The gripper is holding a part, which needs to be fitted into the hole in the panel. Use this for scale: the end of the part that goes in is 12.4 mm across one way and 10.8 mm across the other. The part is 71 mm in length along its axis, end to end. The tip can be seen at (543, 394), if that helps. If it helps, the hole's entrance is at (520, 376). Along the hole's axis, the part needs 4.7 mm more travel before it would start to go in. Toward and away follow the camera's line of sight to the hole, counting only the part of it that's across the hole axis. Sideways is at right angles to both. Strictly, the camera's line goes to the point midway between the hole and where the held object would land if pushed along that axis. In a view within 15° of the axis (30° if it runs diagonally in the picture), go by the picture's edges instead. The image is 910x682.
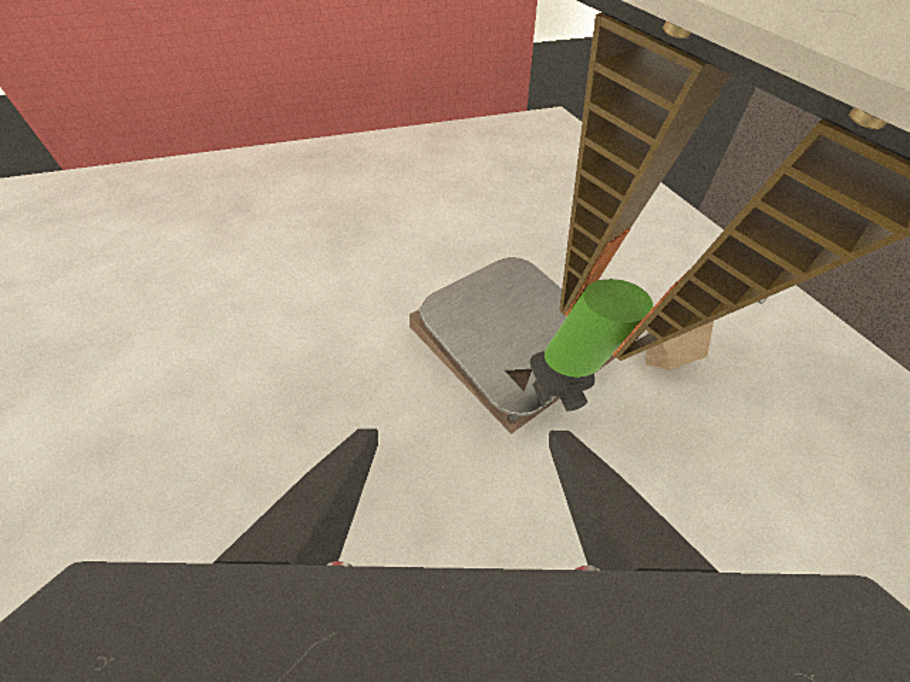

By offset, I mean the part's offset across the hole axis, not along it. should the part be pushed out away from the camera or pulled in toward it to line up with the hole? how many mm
pushed out away from the camera, 7 mm

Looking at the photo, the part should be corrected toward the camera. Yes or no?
No

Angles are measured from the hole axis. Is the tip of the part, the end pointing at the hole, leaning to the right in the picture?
No

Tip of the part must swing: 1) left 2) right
2

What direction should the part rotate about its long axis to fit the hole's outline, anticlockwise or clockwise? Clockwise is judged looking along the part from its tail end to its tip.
anticlockwise

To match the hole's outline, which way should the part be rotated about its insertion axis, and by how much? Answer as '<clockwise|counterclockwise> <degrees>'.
counterclockwise 20

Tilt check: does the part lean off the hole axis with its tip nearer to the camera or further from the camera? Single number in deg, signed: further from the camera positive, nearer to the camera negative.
-3

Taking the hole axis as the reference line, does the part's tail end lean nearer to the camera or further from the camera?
further
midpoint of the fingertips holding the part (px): (597, 327)
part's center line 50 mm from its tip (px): (590, 335)
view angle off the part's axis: 36°
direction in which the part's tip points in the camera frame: [-0.19, 0.57, 0.80]
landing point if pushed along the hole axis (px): (541, 399)
